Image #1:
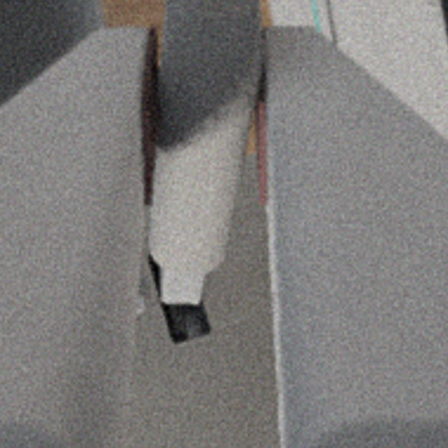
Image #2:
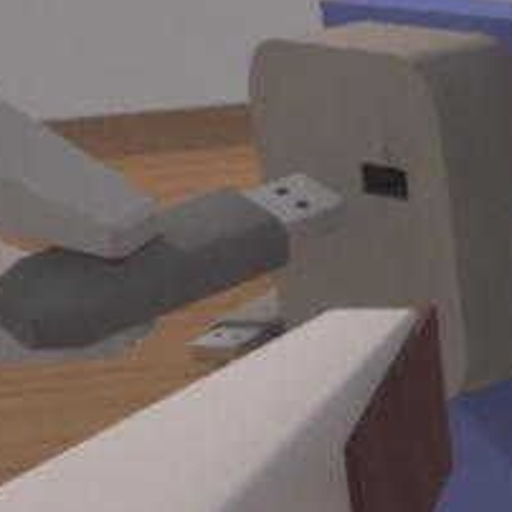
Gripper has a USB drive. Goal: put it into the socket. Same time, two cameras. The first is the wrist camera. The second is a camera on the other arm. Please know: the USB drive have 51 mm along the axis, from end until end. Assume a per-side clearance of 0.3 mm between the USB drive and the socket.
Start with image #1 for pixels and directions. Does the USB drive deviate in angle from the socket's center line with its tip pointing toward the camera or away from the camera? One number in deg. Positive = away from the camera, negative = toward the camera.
-1
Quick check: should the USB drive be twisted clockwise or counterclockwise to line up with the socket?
counterclockwise
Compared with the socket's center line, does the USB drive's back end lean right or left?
Right
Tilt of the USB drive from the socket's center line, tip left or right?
Left
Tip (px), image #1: (181, 257)
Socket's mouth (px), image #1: (178, 293)
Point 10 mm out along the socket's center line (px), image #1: (175, 254)
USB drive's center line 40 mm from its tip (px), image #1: (210, 40)
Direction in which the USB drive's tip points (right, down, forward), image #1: [-0.07, 0.69, 0.72]
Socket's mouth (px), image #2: (384, 181)
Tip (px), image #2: (325, 198)
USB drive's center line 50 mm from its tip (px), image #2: (13, 317)
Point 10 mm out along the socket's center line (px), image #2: (328, 195)
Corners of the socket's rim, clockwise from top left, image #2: (360, 161), (405, 170), (409, 202), (364, 192)
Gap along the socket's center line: 10 mm
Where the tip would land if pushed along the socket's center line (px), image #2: (382, 184)
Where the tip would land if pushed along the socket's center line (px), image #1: (183, 296)
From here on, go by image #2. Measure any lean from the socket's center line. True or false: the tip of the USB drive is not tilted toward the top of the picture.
False
